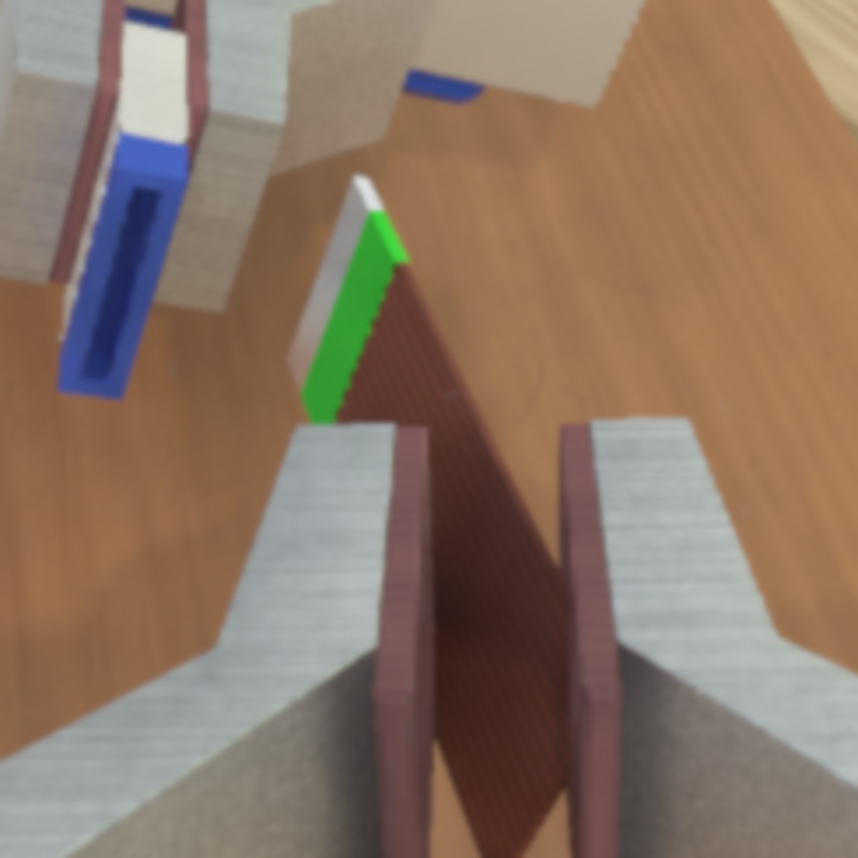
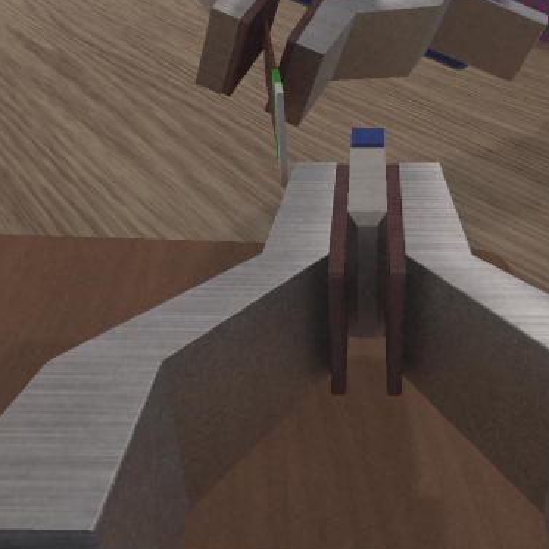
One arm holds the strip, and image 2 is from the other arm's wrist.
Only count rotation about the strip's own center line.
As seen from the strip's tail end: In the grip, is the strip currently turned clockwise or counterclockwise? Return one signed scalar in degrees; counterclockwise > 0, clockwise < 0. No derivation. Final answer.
-21.7

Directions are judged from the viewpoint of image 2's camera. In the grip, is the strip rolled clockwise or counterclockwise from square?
Counterclockwise

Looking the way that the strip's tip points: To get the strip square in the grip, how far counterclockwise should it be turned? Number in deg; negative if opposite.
+21.7

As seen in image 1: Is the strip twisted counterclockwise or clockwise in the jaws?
Clockwise
